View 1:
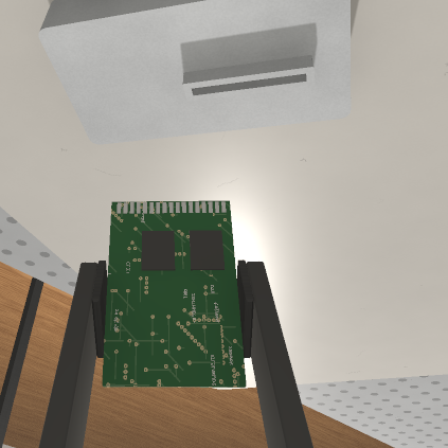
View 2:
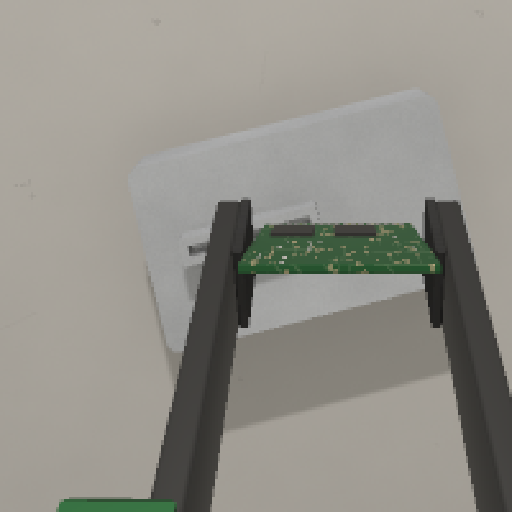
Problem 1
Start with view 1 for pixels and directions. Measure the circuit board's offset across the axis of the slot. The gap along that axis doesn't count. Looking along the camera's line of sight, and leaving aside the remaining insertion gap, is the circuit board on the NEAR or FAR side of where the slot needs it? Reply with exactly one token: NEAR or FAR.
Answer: FAR
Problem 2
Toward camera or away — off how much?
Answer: 14 mm away from the camera.
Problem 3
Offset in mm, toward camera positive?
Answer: -14 mm
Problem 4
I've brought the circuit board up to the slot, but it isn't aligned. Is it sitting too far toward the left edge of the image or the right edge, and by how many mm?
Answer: The left edge, 24 mm
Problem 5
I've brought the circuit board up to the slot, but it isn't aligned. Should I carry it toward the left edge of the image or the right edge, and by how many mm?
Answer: The right edge, 24 mm
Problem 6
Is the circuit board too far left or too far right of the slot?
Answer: left
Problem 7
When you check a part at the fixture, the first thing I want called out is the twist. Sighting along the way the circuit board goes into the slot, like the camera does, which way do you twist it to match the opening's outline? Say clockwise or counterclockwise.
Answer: counterclockwise
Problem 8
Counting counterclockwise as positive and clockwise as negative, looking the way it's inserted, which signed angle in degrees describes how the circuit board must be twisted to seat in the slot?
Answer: 13.0°
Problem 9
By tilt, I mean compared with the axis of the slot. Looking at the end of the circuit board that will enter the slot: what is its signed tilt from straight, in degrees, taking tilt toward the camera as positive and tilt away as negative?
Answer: 10.5°
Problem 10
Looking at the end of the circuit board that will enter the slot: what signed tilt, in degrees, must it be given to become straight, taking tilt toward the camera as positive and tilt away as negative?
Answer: -10.5°
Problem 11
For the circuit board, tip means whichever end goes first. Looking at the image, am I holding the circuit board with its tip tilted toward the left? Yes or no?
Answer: Yes
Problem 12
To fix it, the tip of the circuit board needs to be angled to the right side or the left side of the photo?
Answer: It needs to be angled to the right side.
